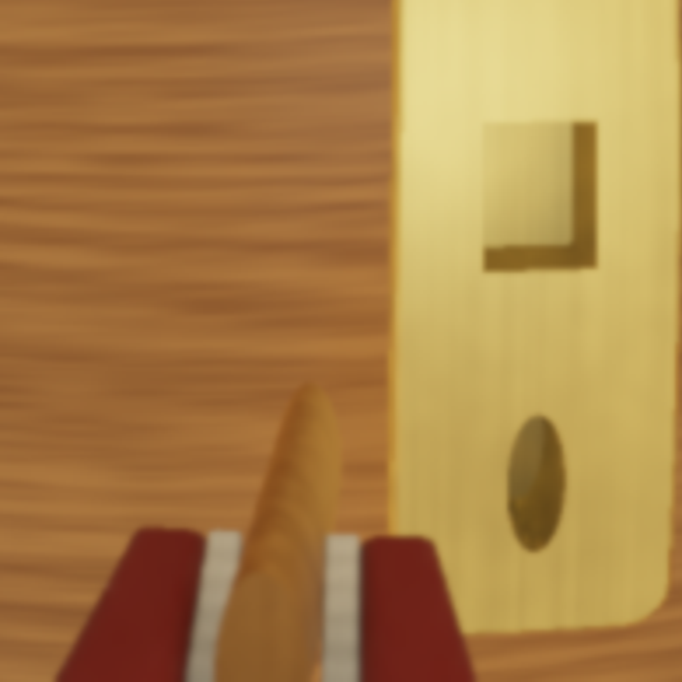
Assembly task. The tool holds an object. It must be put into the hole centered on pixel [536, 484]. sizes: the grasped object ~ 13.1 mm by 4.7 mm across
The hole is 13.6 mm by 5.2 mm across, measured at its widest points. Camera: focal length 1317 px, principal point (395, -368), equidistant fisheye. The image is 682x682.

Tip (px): (309, 463)
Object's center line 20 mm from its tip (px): (286, 571)
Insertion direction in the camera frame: [-0.03, 0.30, 0.95]
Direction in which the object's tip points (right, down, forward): [0.01, 0.28, 0.96]
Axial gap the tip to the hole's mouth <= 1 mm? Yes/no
No
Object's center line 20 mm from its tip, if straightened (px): (297, 564)
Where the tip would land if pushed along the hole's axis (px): (316, 402)
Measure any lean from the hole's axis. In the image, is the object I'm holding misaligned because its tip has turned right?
Yes
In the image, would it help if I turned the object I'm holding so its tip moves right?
No
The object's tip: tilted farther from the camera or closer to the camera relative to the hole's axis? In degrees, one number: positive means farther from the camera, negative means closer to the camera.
-1
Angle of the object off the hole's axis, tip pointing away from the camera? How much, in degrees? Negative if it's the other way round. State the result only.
-1
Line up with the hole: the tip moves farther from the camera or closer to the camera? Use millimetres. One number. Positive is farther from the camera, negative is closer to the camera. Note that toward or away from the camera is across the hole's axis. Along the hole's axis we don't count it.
11.1
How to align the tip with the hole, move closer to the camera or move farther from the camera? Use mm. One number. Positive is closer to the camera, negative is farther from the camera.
-11.1
